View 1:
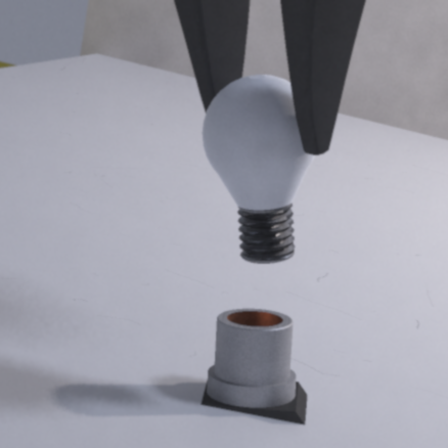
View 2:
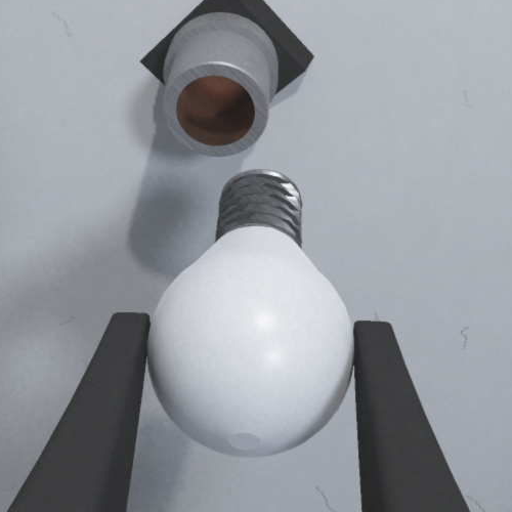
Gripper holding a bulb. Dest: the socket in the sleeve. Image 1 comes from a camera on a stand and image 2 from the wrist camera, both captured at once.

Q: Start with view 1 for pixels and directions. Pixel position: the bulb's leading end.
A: [267, 255]

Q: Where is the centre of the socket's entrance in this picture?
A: [255, 318]

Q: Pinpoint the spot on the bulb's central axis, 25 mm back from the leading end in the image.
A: [263, 175]

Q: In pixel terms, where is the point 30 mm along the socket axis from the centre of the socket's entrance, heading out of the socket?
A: [260, 225]

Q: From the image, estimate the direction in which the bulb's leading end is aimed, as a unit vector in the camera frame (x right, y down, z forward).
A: [0.08, 0.92, 0.39]

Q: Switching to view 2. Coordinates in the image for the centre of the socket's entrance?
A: [215, 111]

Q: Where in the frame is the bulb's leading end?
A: [261, 198]

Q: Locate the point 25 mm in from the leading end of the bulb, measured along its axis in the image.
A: [254, 291]

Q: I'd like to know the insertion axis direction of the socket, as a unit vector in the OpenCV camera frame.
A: [0.03, -0.57, 0.82]

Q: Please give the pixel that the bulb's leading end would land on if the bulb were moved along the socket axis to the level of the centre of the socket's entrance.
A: [263, 140]

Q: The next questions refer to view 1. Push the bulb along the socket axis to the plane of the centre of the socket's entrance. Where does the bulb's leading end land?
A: [263, 330]

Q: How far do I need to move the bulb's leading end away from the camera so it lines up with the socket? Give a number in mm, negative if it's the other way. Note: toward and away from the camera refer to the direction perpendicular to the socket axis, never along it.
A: 12.6

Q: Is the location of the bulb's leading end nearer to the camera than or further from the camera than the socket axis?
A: Nearer

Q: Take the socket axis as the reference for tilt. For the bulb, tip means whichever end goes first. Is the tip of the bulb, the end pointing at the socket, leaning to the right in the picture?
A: Yes

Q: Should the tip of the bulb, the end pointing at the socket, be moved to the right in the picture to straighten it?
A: No

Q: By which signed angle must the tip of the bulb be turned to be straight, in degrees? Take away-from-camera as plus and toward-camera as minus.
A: -4.7°

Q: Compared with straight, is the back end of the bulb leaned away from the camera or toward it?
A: Toward the camera

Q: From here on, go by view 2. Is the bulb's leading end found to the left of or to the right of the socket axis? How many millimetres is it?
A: 11.4 mm right
